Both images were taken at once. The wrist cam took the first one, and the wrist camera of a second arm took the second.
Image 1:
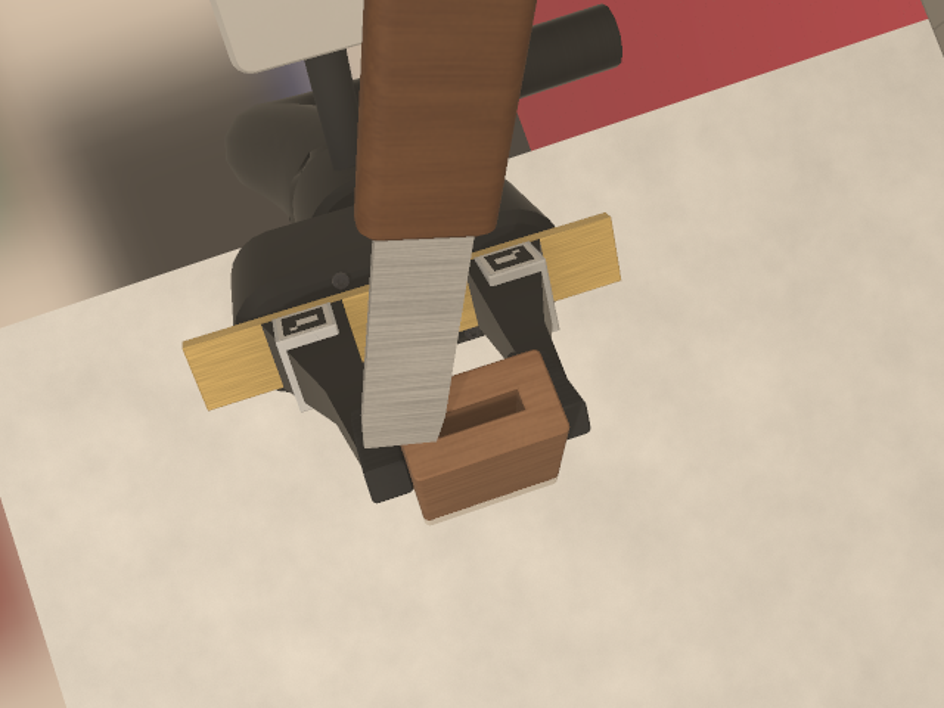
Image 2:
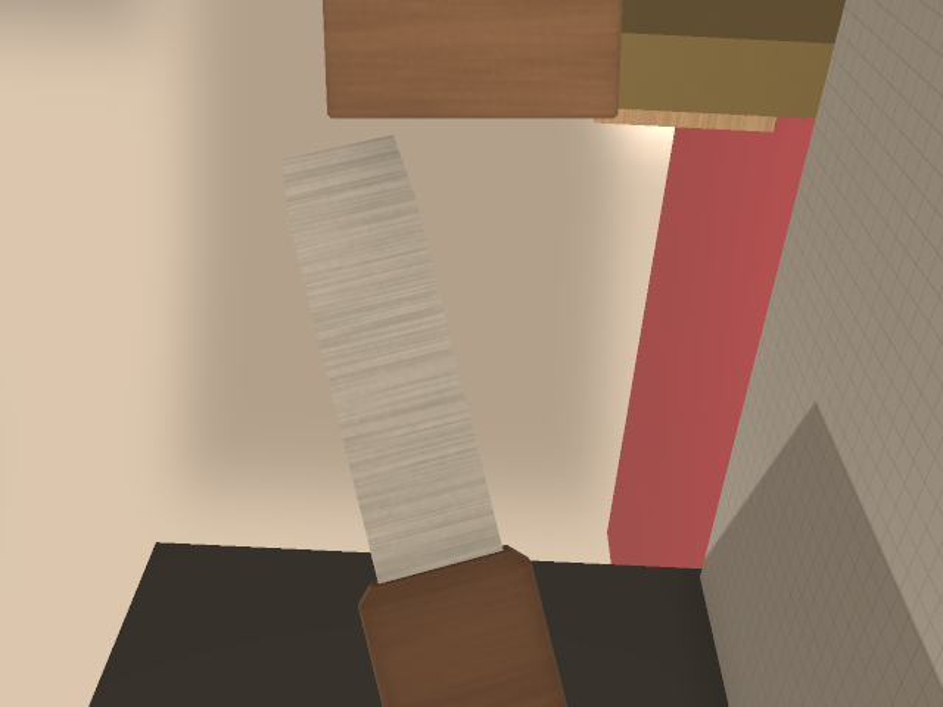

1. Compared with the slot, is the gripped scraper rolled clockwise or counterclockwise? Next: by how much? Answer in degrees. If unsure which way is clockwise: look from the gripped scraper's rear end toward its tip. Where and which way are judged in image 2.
7° clockwise

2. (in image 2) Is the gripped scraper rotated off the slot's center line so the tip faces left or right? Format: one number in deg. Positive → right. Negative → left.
-13

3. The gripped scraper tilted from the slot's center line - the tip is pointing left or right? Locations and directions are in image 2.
Left

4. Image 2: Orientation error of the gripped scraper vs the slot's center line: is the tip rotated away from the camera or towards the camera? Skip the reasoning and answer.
Away

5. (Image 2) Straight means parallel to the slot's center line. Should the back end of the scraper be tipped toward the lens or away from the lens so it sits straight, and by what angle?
Away from the lens, 18°

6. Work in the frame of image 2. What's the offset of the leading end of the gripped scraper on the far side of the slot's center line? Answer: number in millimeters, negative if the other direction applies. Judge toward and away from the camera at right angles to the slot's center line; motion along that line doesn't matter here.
3.4

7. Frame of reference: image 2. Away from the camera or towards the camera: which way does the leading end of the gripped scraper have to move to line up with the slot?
Towards
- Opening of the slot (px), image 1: [478, 412]
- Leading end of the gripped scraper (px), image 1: [400, 442]
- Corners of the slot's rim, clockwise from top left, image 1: [431, 416], [517, 388], [525, 408], [438, 437]
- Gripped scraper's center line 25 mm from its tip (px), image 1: [410, 352]
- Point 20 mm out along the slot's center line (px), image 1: [477, 374]
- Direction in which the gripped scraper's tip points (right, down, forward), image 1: [-0.13, 0.69, 0.71]
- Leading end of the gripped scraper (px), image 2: [337, 148]
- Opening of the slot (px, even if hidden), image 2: [472, 115]
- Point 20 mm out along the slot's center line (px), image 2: [472, 280]
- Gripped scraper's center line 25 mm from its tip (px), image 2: [386, 346]
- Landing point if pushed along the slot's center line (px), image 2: [336, 114]
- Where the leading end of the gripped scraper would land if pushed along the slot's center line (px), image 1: [402, 449]
